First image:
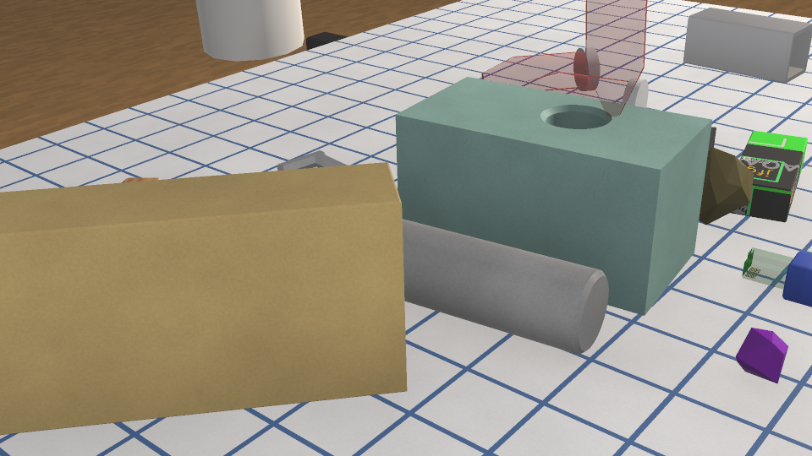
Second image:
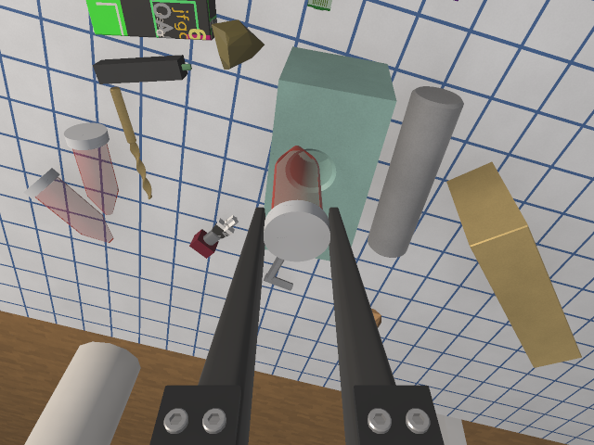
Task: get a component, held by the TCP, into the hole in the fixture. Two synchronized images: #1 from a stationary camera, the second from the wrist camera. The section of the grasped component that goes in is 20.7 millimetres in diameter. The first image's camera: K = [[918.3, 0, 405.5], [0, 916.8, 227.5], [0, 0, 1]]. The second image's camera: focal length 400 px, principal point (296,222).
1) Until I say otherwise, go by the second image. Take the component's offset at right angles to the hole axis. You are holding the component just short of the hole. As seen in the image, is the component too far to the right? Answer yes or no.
No

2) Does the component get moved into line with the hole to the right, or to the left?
right

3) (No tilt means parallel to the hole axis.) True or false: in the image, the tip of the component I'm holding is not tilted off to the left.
False

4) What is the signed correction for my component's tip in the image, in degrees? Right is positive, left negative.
6°

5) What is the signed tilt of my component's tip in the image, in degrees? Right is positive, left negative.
-6°

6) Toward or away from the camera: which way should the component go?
Away from the camera

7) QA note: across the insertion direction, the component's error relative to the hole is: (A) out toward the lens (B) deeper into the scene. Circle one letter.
A
